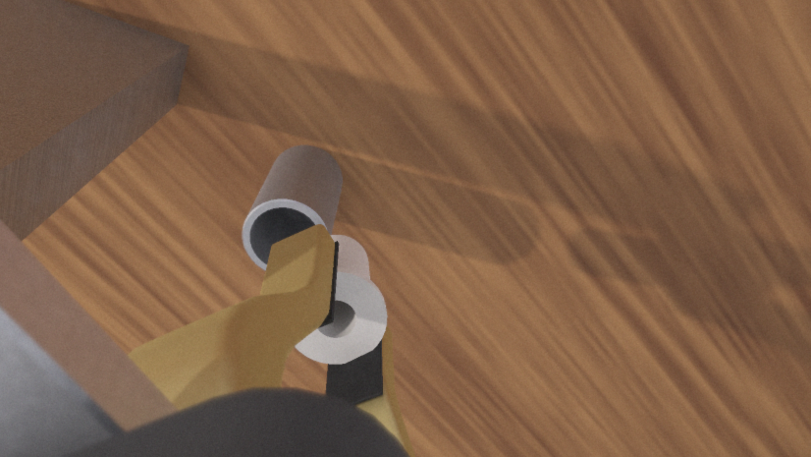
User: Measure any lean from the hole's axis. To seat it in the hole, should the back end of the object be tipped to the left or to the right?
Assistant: left
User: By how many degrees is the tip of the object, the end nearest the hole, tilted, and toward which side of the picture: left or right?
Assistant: 3° to the left
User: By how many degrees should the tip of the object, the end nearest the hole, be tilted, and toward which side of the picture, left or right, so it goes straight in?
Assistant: 3° to the right
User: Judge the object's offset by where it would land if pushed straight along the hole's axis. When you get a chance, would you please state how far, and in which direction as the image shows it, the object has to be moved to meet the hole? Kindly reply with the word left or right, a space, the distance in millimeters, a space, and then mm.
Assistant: left 12.9 mm
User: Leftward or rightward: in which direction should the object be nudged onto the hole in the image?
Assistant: Leftward
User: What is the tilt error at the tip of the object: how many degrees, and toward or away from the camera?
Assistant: 8° away from the camera
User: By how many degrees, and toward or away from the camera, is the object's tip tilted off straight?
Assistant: 8 degrees, away from the camera.
